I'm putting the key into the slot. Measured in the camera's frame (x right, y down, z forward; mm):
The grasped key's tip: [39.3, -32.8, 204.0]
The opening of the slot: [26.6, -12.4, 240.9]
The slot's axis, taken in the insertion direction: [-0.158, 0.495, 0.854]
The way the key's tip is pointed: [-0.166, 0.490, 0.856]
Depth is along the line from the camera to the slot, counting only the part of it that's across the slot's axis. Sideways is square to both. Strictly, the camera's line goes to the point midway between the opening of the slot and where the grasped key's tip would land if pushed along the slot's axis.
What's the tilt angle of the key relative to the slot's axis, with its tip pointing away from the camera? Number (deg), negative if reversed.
0
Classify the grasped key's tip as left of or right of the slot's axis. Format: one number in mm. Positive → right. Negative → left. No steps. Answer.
5.7
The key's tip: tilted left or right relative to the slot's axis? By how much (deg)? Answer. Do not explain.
1° left
